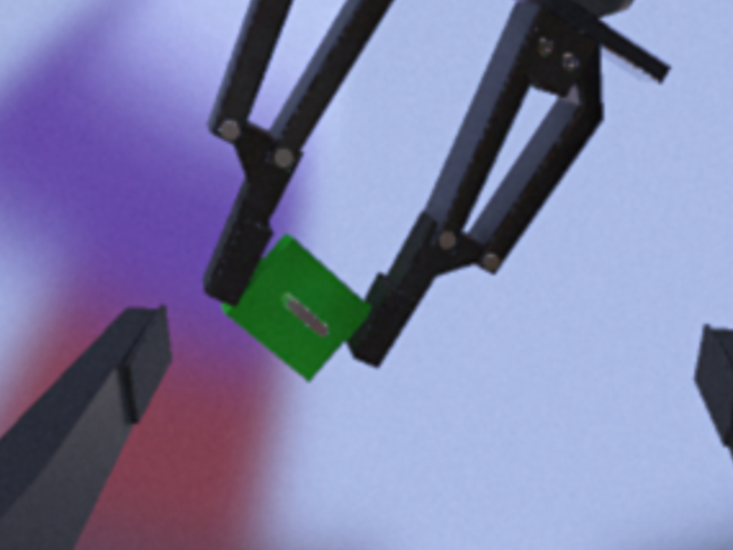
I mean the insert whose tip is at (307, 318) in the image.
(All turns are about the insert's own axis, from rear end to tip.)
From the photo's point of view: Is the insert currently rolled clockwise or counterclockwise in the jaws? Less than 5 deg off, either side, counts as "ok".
clockwise
